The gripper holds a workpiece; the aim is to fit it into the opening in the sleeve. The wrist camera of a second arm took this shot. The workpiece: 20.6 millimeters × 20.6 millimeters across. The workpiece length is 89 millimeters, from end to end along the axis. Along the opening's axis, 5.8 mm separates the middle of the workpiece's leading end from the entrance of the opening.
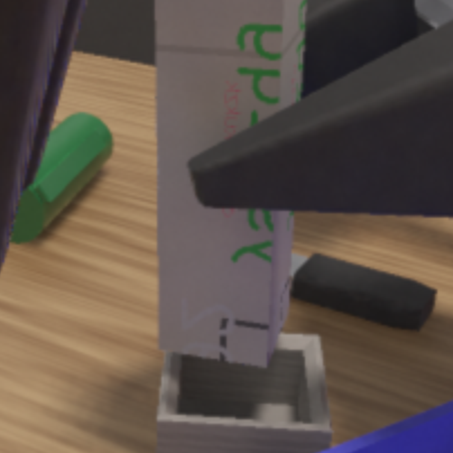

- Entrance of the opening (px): [243, 373]
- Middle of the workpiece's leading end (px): [225, 331]
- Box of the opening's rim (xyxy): [176, 335, 312, 417]
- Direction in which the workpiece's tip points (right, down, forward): [0.03, 0.90, 0.44]
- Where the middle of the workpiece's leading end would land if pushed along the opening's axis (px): [223, 356]
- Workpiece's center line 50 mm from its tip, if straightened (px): [240, 83]
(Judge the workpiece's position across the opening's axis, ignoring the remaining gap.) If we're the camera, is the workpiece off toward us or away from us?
away from us
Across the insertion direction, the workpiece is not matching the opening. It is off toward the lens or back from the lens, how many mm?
Back from the lens, 5.3 mm.
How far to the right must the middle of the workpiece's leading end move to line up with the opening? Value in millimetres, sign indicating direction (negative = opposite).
+4.0
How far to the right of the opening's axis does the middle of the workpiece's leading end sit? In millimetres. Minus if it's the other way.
-4.0
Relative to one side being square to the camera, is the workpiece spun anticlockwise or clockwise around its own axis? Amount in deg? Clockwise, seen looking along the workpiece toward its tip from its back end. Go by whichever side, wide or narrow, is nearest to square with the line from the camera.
Clockwise, 13.4°
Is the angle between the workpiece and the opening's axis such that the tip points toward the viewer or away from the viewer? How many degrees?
Toward, 1.0°
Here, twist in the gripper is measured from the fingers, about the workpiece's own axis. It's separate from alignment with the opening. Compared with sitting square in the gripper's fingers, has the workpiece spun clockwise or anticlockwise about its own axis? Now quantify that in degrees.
Clockwise, 27.2°
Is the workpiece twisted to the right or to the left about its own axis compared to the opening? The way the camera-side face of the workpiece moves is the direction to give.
Left
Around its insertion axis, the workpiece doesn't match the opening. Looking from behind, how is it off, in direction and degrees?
Clockwise by 13.6°
